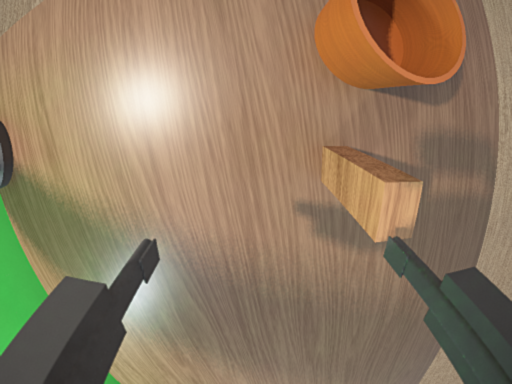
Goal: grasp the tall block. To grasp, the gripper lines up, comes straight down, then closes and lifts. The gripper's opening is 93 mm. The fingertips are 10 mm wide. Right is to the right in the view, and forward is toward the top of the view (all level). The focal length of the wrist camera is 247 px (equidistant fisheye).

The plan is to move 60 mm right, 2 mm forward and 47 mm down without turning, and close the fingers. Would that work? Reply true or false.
true

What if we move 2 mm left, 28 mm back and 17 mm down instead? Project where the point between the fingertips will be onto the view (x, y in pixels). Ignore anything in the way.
(267, 280)

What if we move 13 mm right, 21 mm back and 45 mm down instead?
(290, 239)
